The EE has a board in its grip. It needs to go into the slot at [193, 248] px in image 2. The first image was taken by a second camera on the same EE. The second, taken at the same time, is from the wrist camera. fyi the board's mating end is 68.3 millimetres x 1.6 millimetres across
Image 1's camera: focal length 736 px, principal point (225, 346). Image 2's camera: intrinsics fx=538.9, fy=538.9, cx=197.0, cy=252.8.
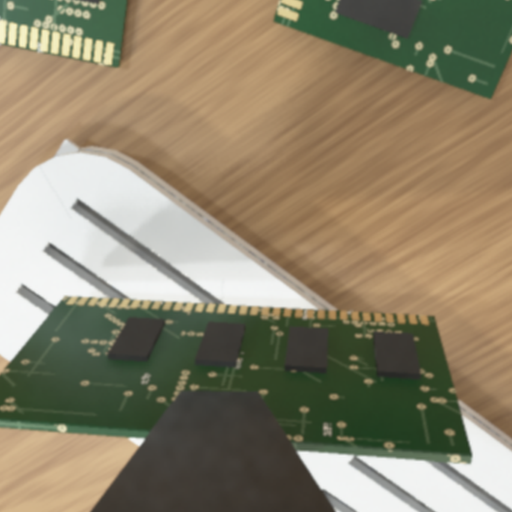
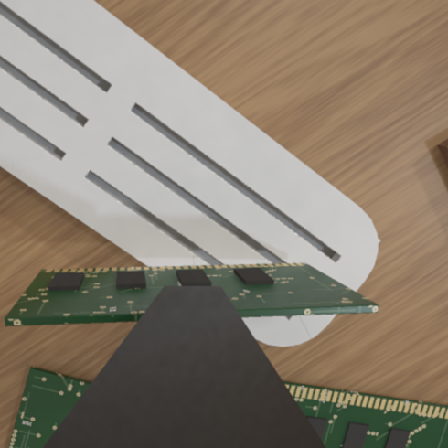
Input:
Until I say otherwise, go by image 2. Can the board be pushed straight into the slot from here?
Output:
No. Tilt the board's tail end 5° left and 5° farther from the camera, pivoting on its leading end. Roll it 36° clockwise, as seen from its tail end. Shift the board 4.8 mm right and 2.6 mm closer to the camera. Then guide it straight in.
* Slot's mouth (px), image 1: (222, 308)
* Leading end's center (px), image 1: (244, 308)
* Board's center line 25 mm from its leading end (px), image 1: (226, 375)
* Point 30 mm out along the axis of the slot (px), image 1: (211, 370)
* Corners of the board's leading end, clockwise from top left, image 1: (71, 295), (426, 314), (425, 322), (72, 302)
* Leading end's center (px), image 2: (177, 268)
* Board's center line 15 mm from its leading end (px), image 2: (183, 281)
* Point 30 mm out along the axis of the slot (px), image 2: (199, 283)
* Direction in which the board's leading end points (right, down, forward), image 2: [-0.13, -0.17, 0.98]
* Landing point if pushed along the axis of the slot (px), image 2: (177, 259)
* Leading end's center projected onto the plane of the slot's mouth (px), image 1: (245, 294)
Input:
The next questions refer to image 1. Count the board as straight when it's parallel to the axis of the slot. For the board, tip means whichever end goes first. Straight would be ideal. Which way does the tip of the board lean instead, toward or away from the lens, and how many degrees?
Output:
Toward the lens, 6°
